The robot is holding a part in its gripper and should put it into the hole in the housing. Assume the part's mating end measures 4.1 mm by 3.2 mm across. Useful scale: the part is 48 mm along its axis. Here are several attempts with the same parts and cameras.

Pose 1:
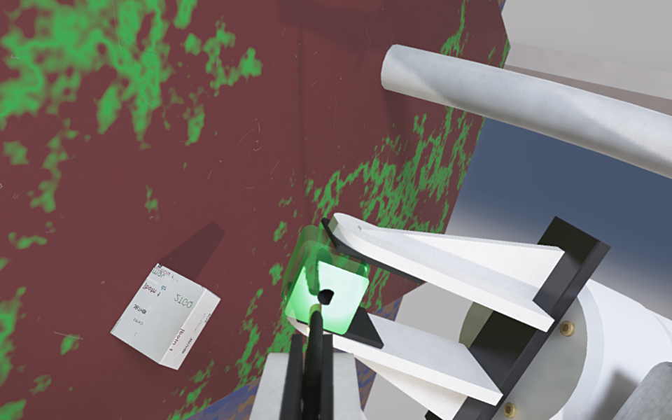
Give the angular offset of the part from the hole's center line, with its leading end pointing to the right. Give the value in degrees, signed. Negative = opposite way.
+2.2

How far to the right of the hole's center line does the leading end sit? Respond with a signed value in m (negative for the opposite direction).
-0.0025

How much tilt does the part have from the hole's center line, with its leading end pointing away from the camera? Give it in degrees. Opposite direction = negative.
+2.4

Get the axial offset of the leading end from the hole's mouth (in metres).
0.0059

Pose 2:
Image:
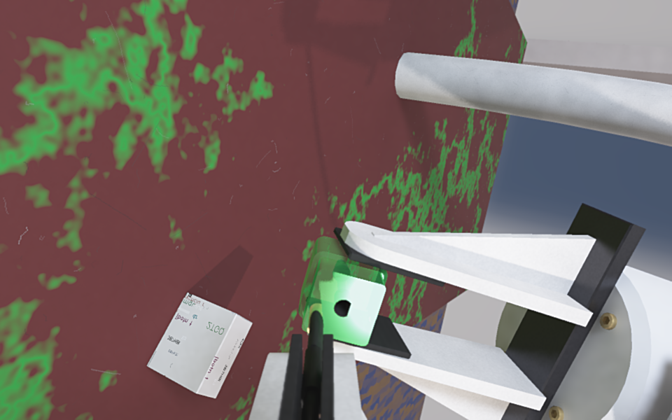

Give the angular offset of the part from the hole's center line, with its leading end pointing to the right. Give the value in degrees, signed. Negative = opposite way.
0.0

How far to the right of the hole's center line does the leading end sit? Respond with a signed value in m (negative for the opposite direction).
-0.0066

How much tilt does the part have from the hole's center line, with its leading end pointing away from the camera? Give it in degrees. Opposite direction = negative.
0.0

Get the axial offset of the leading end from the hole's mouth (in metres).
0.0006

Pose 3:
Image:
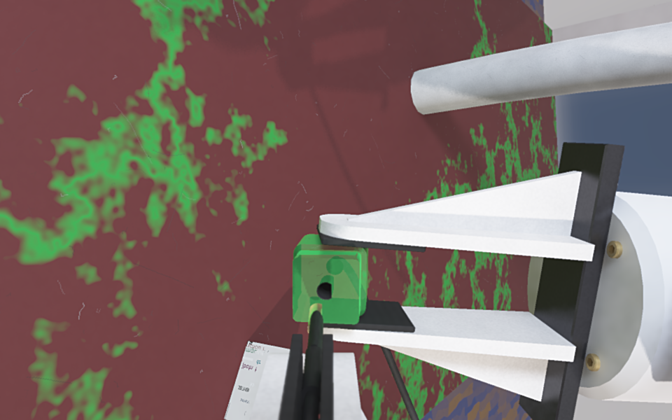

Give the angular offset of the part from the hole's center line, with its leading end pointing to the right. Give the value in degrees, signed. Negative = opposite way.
-7.4

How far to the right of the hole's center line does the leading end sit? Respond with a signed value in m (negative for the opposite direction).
-0.0003

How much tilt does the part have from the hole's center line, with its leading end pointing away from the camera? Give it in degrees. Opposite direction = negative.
-2.9

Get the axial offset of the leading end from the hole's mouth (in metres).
0.0061
